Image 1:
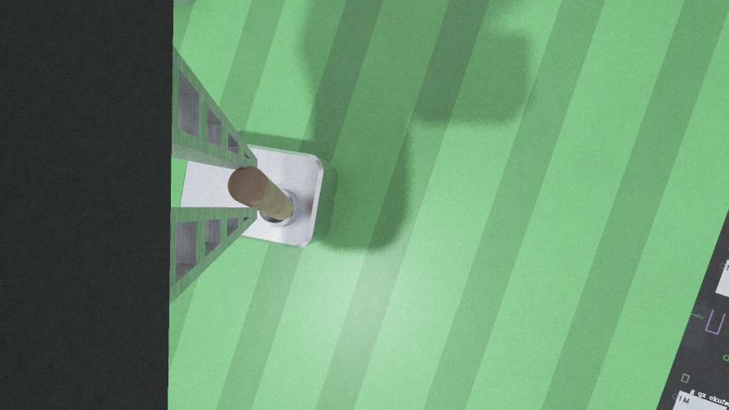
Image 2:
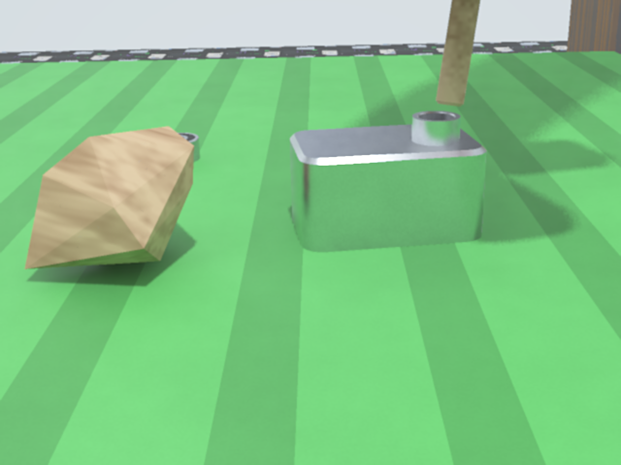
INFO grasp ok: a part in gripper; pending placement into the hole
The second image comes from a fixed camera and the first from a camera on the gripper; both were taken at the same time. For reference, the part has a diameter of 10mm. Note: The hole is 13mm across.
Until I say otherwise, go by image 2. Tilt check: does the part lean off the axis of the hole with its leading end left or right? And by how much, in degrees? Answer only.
7° left

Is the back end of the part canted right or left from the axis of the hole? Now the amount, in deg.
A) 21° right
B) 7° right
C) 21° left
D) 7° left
B

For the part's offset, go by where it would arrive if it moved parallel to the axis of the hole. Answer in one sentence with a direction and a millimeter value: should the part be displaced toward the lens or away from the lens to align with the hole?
It should be displaced 2.0 mm toward the lens.

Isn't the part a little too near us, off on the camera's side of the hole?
No

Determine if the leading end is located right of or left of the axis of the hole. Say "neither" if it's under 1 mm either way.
Right

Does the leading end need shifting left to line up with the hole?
Yes

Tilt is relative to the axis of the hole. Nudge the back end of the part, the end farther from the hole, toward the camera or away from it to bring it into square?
Toward the camera

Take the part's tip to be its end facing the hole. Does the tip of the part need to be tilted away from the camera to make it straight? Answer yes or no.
yes
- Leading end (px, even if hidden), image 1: (281, 208)
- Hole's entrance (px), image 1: (274, 207)
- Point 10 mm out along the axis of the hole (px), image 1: (263, 207)
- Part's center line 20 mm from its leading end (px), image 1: (270, 200)
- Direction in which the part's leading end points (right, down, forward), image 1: [-0.08, 0.14, 0.99]
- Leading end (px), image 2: (449, 105)
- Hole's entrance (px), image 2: (436, 116)
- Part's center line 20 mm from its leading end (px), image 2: (458, 48)
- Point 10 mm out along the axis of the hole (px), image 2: (437, 88)
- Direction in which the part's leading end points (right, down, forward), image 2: [-0.13, 0.97, 0.18]
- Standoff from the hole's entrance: 3.6 mm
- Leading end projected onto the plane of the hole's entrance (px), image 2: (448, 115)
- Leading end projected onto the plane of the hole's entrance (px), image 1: (285, 208)

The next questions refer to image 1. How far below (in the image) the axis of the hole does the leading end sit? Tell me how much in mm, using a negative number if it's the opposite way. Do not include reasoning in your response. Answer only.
0.2

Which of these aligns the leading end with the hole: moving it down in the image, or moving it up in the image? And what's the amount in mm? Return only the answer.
0.2 mm up

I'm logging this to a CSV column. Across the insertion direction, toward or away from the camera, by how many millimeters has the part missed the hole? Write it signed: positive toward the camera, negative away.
4.8
